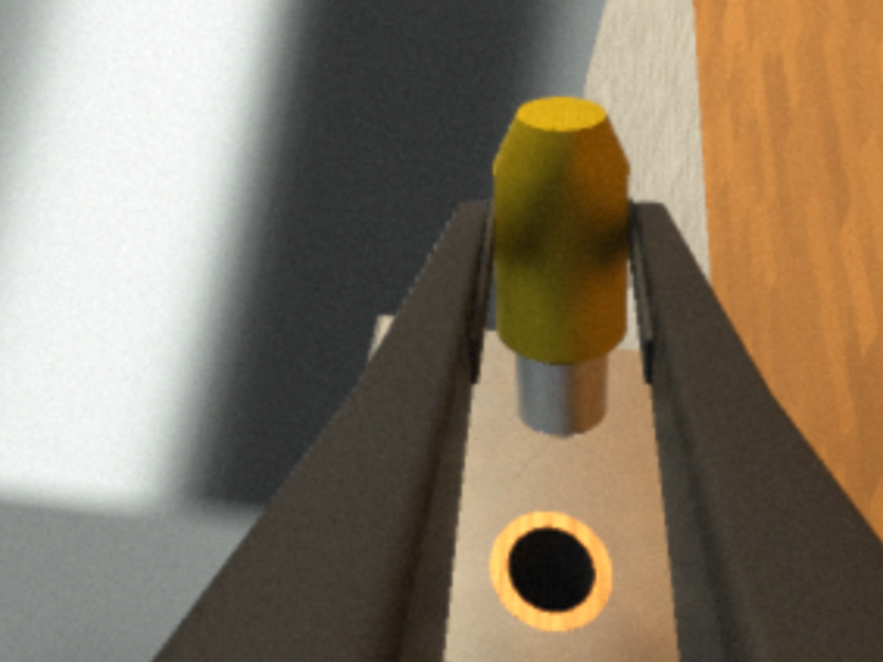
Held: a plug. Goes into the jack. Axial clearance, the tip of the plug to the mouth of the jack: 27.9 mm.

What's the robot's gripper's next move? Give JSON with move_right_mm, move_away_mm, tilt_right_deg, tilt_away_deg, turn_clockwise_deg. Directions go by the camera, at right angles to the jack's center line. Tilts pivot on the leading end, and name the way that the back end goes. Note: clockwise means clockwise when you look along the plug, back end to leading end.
{"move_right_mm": 3.4, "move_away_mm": -1.3, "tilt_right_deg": 11, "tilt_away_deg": -11, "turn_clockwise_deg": 0}
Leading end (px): (561, 417)
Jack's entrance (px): (551, 568)
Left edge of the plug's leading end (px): (530, 413)
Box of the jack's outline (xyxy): [507, 526, 595, 613]
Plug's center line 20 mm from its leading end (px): (561, 283)
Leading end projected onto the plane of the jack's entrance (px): (531, 553)
